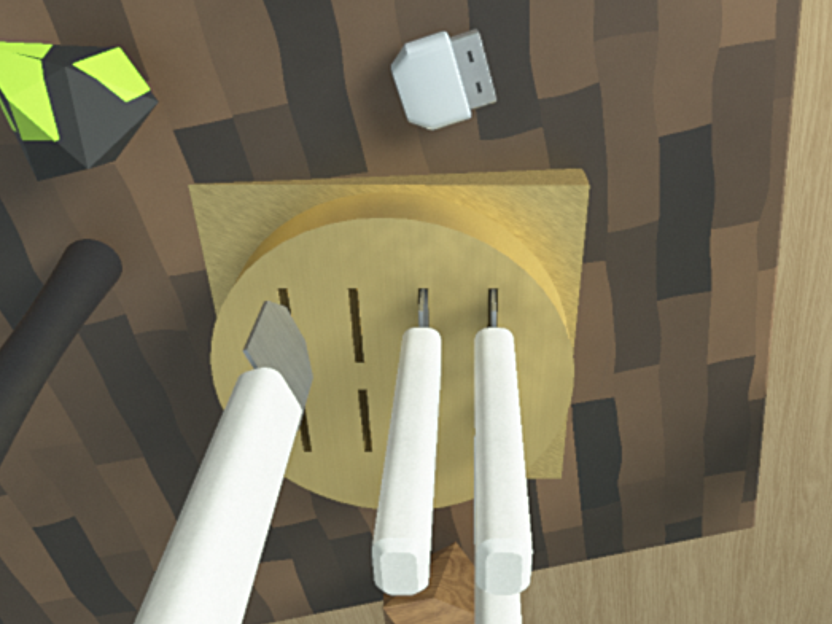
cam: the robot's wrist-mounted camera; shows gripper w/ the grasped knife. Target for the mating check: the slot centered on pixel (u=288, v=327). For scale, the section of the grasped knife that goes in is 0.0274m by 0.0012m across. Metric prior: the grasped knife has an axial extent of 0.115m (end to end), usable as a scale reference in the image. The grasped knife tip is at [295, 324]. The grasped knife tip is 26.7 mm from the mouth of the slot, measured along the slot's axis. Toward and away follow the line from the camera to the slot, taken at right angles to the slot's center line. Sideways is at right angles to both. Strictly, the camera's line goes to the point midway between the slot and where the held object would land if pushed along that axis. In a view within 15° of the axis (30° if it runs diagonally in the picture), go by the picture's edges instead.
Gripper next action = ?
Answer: Twist the grasped knife 19.1° clockwise, as seen from its rear end. Shift the grasped knife 0.17 cm left and 2.06 cm farther from the camera. Then push it straight in.
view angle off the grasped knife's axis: 36.2°
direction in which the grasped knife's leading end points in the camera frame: [0.00, -0.55, 0.83]
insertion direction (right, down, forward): [0.01, -0.53, 0.85]
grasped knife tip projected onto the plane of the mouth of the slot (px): [312, 278]
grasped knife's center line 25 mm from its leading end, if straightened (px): [274, 377]
